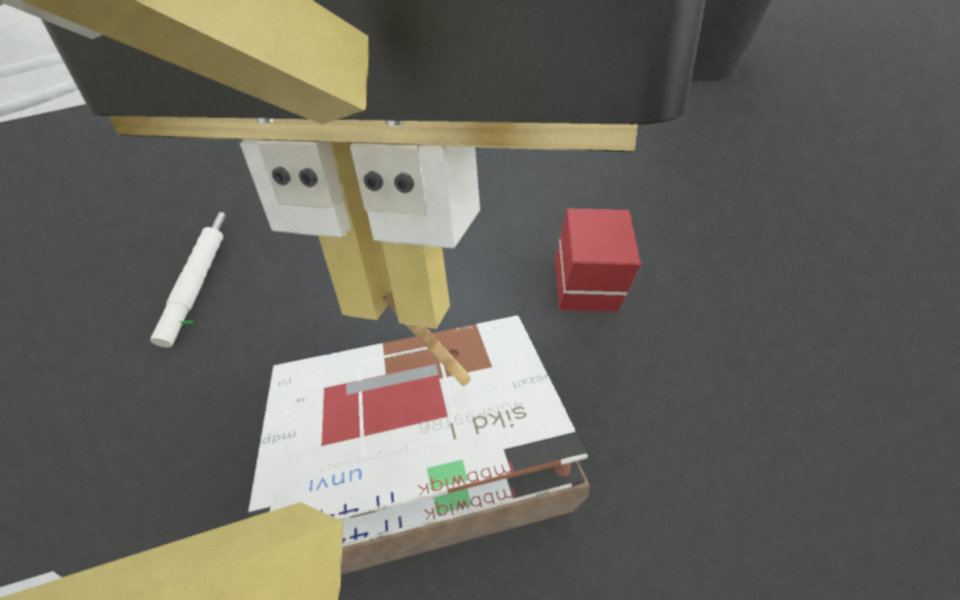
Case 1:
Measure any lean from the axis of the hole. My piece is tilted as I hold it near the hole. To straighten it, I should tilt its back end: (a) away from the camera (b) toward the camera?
b

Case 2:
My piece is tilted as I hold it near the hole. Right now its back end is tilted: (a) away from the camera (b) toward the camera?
a

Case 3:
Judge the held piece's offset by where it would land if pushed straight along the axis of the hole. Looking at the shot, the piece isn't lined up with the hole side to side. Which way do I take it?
Left

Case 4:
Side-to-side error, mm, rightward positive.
4.2 mm

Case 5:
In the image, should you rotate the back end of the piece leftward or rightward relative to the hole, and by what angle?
Rightward, 31°

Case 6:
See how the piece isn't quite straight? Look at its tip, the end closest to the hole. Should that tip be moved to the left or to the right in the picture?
Left

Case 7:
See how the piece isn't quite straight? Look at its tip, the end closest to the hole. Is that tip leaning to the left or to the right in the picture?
Right

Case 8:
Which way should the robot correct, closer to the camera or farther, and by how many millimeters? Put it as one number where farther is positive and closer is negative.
+20.5 mm

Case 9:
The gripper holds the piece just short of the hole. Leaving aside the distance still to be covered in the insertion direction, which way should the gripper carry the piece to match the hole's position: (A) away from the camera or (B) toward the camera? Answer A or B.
A

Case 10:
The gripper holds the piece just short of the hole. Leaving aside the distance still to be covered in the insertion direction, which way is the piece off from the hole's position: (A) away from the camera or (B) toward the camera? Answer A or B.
B
